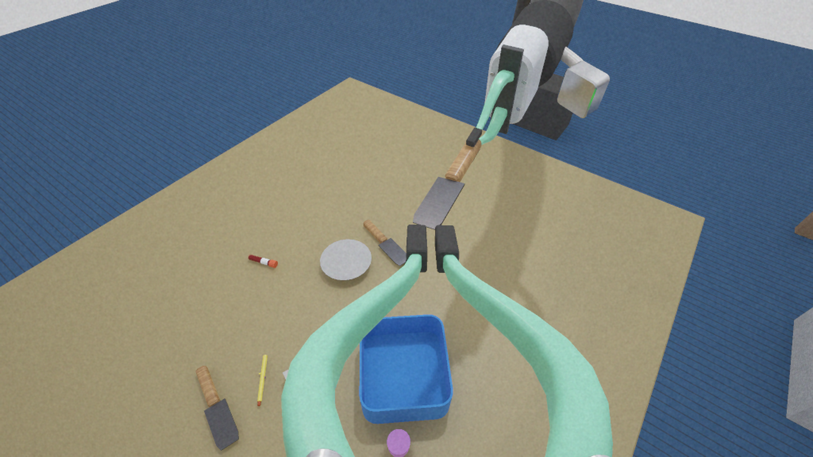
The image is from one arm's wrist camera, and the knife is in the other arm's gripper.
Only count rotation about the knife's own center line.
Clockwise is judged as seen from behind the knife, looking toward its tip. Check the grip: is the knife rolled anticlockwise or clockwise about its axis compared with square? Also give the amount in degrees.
Clockwise, 7°

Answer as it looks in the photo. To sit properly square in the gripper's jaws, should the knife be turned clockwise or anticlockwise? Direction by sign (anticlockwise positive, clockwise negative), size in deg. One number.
-7
